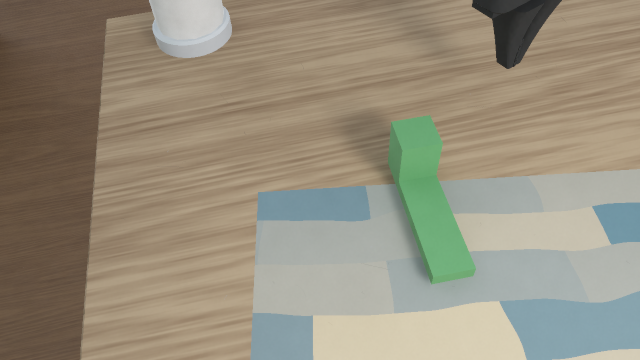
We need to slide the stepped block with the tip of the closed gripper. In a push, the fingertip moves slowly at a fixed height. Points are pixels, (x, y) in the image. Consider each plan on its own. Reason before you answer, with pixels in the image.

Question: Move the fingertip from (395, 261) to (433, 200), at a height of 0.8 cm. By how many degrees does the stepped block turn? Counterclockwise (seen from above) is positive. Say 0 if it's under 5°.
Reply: Center of mass: (421, 181)
Looking along the push, its line passes 1.5 cm right of the center of mass.
Pushing on the right turns it counterclockwise.
Answer: 35

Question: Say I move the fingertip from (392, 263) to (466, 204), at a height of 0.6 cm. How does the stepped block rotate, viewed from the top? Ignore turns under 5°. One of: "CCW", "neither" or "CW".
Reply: Center of mass: (421, 181)
Looking along the push, its line passes 3.6 cm right of the center of mass.
Pushing on the right turns it counterclockwise.
Answer: CCW
